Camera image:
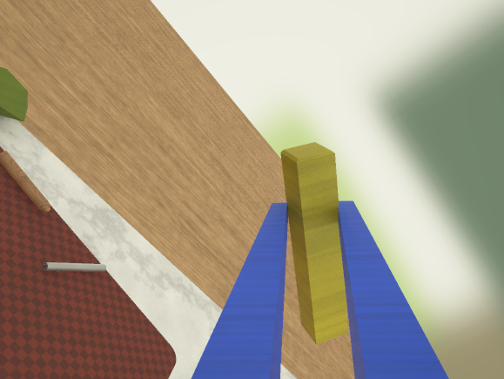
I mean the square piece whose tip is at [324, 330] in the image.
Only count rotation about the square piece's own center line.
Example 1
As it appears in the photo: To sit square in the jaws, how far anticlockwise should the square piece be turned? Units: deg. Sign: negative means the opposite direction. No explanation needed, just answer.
-25
